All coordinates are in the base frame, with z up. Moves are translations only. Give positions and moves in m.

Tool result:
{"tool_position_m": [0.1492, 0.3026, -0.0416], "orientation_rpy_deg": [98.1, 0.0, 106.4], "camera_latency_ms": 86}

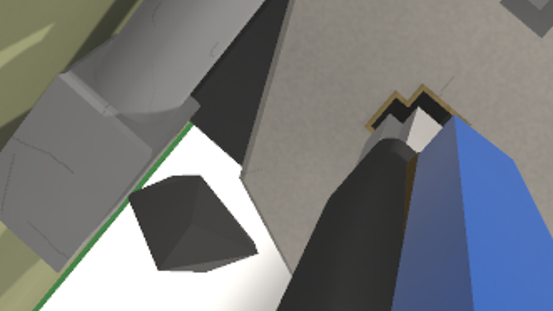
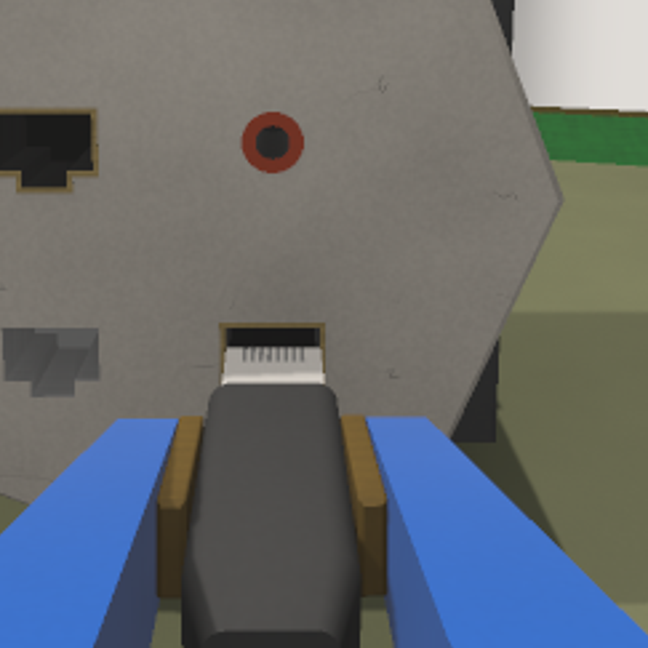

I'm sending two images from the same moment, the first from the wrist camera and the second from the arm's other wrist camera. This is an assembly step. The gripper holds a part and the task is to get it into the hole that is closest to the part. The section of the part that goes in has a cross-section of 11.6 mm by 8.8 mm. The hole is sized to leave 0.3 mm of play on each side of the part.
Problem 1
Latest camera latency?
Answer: 86 ms
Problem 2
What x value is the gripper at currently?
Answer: 0.1492
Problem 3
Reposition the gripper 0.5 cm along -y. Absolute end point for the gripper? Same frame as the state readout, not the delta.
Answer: [0.1492, 0.2976, -0.0416]
